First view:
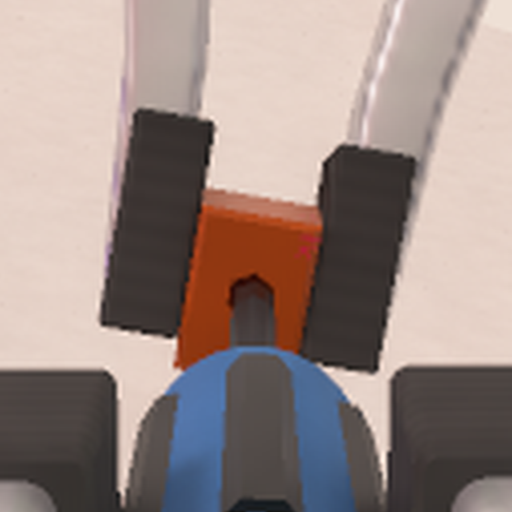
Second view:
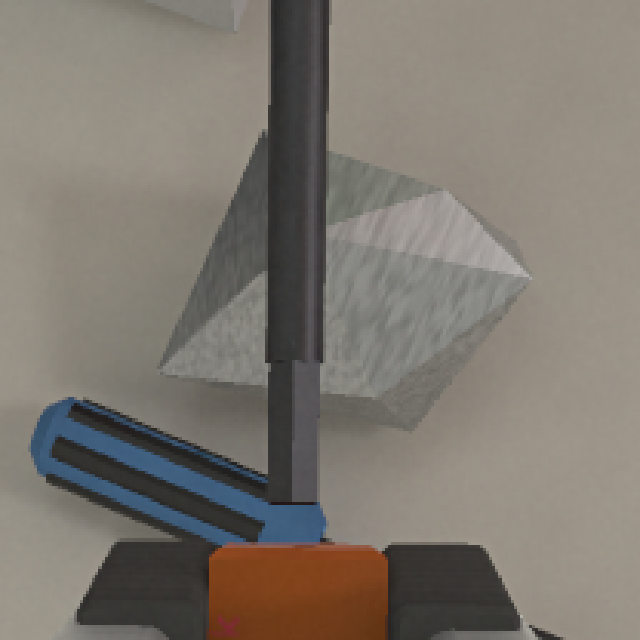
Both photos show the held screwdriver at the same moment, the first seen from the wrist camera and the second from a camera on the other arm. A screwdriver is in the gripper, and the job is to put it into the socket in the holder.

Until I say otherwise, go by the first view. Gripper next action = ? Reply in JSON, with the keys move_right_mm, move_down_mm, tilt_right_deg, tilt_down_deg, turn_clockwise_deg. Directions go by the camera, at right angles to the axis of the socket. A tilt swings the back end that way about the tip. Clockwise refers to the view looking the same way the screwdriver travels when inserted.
{"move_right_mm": -0.2, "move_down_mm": 0.0, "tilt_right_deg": 0, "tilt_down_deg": 0, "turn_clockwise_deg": 0}
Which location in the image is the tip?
(252, 302)
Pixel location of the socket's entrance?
(250, 297)
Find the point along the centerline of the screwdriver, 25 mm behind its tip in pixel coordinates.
(253, 348)
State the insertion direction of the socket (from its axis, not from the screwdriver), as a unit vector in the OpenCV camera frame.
[0.04, -0.30, 0.95]
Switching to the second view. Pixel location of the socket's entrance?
(294, 545)
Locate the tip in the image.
(292, 504)
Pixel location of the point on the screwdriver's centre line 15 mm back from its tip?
(295, 290)
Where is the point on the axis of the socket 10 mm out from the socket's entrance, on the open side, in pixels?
(296, 404)
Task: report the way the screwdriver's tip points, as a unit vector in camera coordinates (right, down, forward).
[-0.01, 0.99, 0.12]
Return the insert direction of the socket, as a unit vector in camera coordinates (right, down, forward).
[-0.01, 0.99, 0.12]
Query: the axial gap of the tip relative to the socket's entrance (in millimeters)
2.9
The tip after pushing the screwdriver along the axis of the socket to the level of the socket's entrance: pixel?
(291, 545)
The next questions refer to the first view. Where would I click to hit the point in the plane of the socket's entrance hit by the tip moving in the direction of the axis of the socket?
(252, 297)
